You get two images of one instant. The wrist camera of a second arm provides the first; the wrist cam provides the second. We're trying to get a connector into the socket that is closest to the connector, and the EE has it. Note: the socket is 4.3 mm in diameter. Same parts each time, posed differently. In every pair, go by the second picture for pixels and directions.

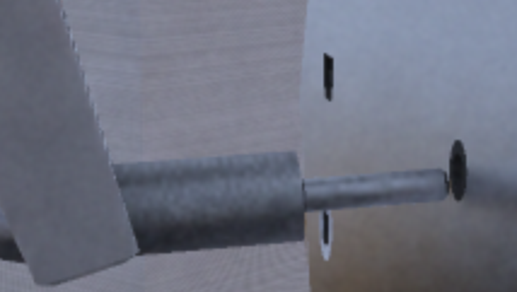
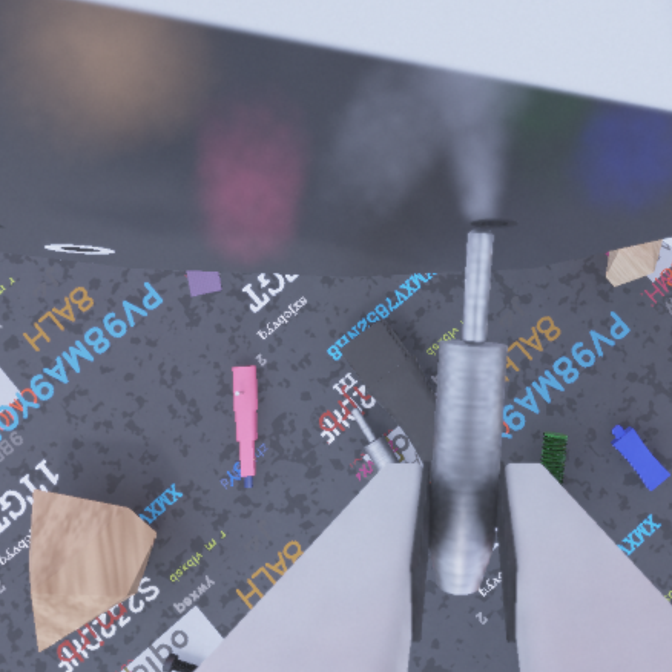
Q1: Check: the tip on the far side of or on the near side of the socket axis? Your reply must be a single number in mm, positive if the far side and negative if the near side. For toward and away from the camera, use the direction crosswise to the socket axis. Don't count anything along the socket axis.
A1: +2.0

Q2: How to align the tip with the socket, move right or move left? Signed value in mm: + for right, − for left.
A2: +2.1

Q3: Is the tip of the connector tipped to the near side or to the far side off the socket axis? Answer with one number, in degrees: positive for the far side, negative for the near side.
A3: -4

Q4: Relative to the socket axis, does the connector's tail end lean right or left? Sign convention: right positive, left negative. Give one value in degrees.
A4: -4

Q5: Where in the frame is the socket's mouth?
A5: (494, 223)

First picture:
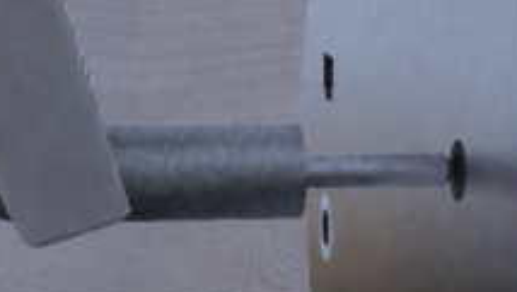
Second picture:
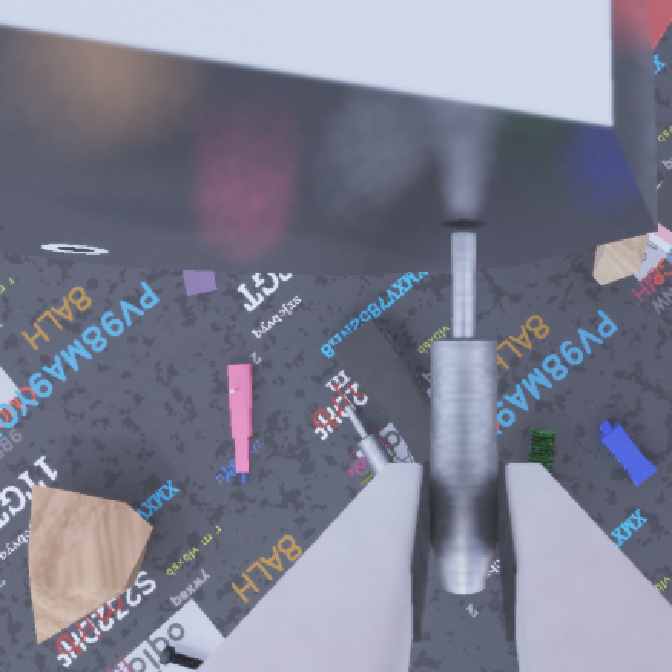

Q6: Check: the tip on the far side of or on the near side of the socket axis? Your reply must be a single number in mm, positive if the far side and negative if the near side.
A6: -0.1

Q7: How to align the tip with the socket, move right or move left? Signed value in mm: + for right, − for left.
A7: +0.1

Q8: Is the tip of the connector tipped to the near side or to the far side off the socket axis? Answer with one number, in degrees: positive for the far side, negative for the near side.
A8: 0

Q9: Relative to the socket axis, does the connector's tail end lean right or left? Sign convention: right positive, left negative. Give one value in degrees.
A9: 0

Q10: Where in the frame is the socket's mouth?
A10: (464, 223)
